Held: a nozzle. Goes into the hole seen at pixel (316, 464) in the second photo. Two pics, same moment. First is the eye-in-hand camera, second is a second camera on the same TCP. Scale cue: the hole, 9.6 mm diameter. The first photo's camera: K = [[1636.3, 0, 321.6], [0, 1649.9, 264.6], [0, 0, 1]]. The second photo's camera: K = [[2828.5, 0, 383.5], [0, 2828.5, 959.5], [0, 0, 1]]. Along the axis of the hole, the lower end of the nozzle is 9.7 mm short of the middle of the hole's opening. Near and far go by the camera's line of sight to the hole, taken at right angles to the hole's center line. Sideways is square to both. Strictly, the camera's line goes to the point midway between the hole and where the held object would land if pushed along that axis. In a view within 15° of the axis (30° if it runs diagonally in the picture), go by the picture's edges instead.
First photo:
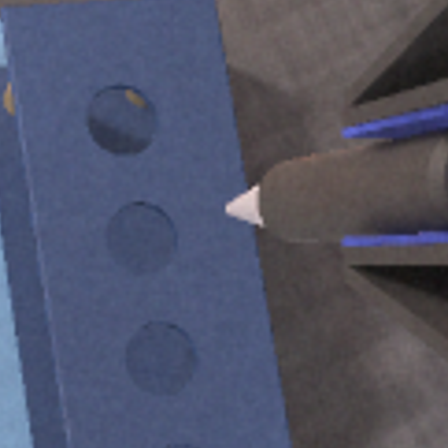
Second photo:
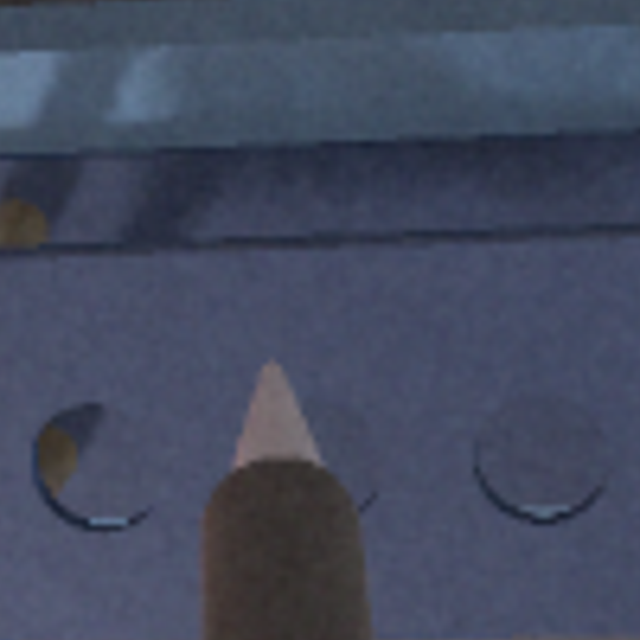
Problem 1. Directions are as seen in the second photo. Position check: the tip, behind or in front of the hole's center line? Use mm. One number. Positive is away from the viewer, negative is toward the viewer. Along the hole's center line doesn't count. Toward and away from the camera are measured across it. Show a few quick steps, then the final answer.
The second photo: tip at [271, 373], hole at [316, 464]
The first photo: tip at [231, 209], hole at [142, 238]
Let g be the gap along the axis, d the offset away from the second photo's camera, and s the offset to the right in the second photo
s ≈ -5.4 mm
In the second photo it looks -4.1 mm out along the axis: 0.37 g + 0.93 d + 0.03 s = -4.1
In the first photo it looks 10.6 mm out along the axis: 0.29 g - 0.39 d - 0.88 s = 10.6
Solving: g = 9.4 mm, d = -8.0 mm
So: -8.0

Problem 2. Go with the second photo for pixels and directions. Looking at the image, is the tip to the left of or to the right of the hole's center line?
left

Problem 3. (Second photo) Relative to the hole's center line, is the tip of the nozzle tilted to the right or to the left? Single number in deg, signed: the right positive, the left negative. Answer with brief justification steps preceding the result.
Tip at [271, 373]
30 mm back along its center line: [281, 546]
If it were straight, that would be at [183, 538]
The difference has a component of 91.7 px to the right
At about 17.73 px/mm, that's 91.7 / 17.73 = 5.2 mm
Its rear end leans asin(5.2 / 30) = 10° that way, so its tip points to the left
So: -10

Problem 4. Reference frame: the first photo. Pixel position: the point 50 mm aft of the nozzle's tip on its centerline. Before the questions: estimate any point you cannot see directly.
[363, 192]

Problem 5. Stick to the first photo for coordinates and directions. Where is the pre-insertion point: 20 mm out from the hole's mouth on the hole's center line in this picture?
[176, 204]

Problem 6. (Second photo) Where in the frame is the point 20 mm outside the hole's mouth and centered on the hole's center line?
[268, 569]

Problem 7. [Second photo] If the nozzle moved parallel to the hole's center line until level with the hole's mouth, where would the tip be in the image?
[295, 329]

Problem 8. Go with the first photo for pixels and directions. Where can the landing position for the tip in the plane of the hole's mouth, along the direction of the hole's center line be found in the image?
[212, 225]

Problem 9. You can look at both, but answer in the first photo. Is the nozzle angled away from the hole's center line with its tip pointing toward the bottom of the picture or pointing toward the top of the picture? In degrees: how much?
up, 11°

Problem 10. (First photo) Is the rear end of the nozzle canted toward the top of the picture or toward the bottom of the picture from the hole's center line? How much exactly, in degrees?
down, 11°

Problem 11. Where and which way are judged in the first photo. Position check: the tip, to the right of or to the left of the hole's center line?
right

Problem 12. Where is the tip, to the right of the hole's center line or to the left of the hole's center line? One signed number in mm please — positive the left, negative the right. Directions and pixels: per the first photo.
-9.4
